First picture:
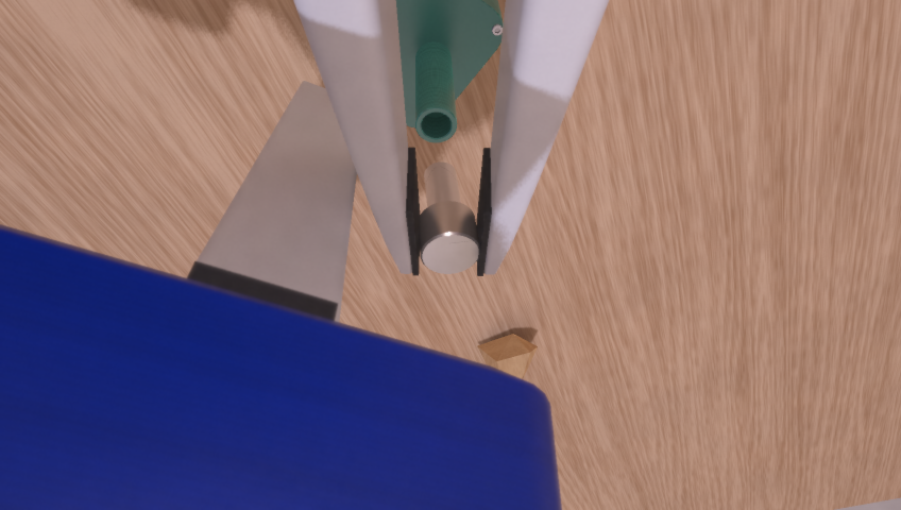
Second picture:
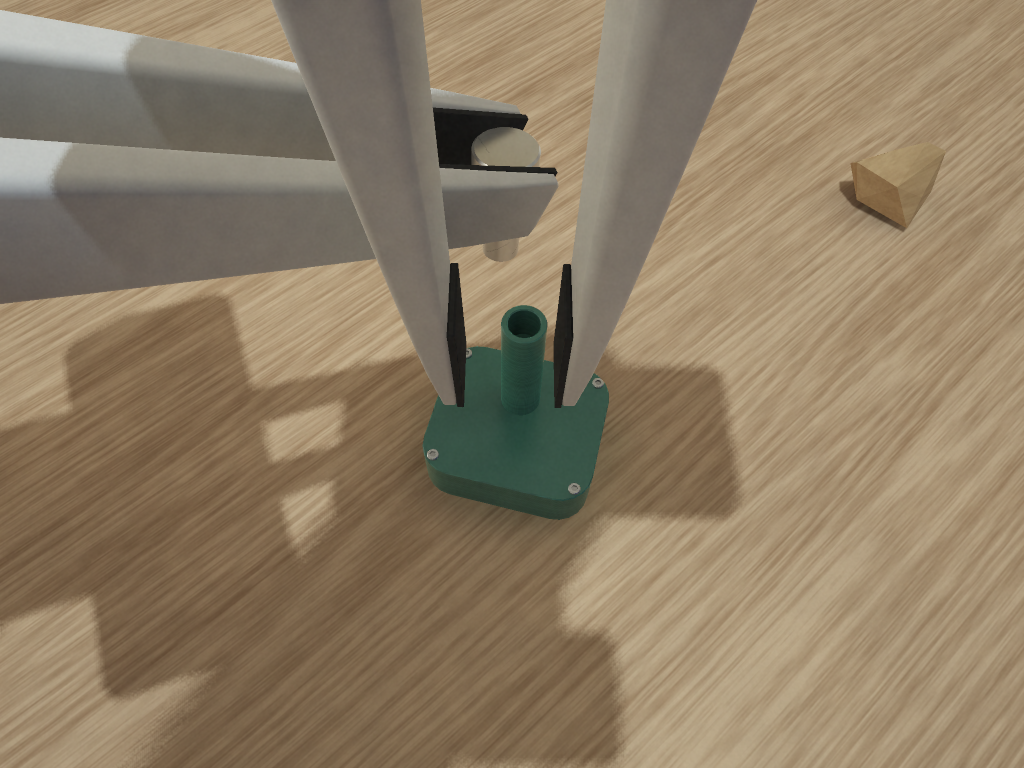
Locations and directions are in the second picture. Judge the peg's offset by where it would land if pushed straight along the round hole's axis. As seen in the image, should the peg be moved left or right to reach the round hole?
Right
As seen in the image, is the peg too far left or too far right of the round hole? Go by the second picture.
Too far left
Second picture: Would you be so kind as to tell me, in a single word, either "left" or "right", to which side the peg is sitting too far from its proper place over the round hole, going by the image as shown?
left
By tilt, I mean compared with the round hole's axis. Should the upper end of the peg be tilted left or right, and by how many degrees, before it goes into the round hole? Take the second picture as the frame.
Left, 2.3 degrees
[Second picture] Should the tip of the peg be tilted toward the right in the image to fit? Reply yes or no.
yes
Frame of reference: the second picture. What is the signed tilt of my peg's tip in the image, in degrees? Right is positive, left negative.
-2.3°
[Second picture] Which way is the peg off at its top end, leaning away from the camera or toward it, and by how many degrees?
Away from the camera, 4.5°
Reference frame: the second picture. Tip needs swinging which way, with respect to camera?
Away from the camera.
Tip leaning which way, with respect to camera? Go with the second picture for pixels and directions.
Toward the camera.
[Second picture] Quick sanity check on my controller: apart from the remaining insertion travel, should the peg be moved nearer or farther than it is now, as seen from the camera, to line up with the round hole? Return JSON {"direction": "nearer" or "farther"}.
{"direction": "farther"}
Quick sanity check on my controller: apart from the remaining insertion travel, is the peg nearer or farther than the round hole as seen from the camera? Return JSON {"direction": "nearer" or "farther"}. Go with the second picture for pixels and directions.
{"direction": "nearer"}
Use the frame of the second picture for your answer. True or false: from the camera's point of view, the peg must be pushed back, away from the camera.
True
